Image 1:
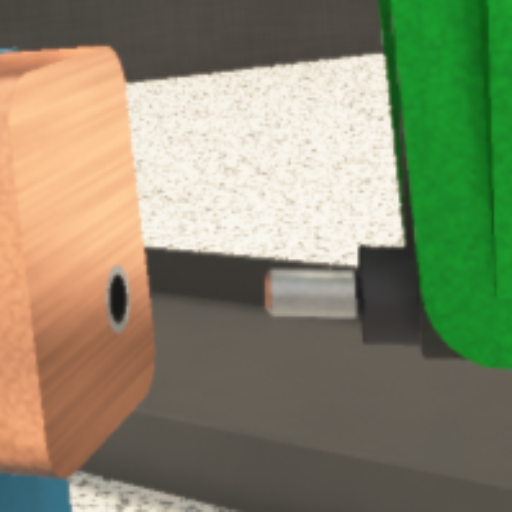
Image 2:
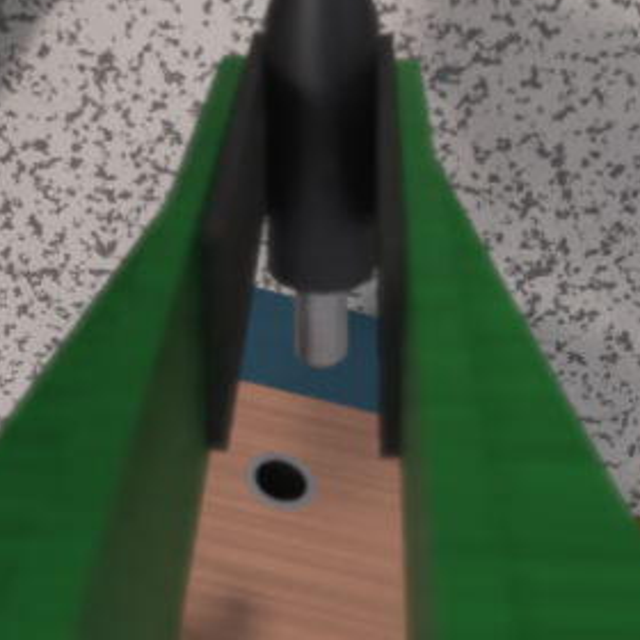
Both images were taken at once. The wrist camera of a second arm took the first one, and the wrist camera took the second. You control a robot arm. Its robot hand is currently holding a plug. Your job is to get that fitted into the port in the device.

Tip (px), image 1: [264, 291]
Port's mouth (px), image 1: [117, 298]
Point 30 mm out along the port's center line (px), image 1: [362, 304]
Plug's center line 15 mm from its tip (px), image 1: [397, 294]
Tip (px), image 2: [320, 356]
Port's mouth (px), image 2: [280, 480]
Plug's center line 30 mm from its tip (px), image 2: [321, 94]
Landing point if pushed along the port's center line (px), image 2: [280, 489]
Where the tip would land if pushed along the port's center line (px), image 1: [116, 288]

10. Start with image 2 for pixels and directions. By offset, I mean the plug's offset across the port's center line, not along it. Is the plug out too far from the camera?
No

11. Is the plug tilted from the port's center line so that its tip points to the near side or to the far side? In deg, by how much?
Near side, 2°

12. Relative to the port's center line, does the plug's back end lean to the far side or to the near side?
Far side

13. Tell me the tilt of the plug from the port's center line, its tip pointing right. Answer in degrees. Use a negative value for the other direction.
14

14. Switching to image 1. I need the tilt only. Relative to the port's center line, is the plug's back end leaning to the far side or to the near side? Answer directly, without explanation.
Far side

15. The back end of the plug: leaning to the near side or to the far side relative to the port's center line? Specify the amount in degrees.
Far side, 15°
